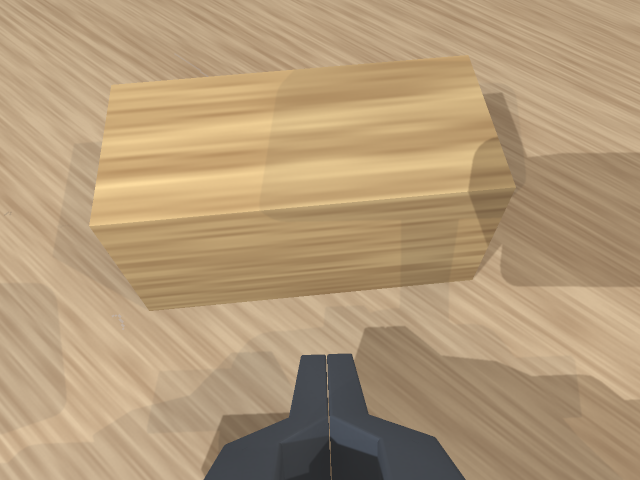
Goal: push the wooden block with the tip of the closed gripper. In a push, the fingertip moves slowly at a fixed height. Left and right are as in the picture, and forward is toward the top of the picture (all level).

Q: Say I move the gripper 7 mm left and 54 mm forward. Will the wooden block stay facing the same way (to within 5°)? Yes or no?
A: Yes
